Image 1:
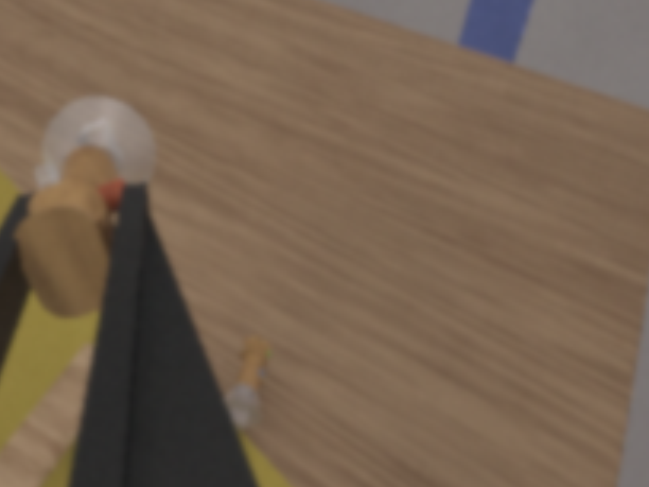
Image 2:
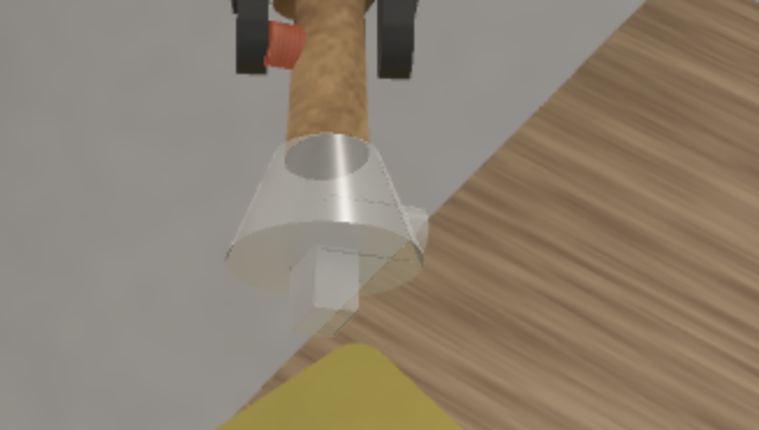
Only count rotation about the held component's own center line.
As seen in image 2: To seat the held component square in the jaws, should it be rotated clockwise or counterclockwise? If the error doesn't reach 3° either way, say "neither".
counterclockwise
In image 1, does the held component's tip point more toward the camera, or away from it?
away
